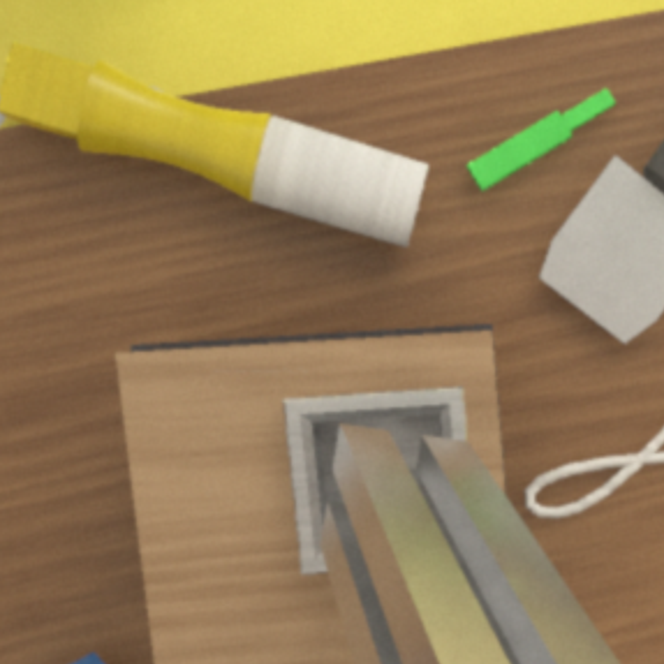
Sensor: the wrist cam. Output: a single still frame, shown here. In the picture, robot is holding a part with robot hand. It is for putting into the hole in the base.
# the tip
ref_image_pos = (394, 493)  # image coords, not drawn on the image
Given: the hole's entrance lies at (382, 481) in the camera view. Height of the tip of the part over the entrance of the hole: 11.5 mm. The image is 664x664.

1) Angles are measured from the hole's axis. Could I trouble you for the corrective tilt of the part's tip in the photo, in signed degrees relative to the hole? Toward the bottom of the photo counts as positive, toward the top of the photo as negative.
+13°
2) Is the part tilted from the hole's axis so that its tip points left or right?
left
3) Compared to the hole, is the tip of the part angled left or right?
Left.
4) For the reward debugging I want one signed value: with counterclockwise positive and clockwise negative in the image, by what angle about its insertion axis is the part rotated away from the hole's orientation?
-14°
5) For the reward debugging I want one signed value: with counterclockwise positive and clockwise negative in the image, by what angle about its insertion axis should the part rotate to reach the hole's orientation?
14°
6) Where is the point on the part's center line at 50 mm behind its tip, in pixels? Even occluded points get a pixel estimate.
(452, 617)
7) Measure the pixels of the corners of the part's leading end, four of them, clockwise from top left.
(340, 423), (468, 441), (445, 558), (320, 545)
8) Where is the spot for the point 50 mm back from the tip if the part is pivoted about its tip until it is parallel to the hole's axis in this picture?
(392, 532)
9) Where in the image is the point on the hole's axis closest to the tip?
(381, 487)
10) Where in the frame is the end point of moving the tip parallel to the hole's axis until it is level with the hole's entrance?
(395, 486)
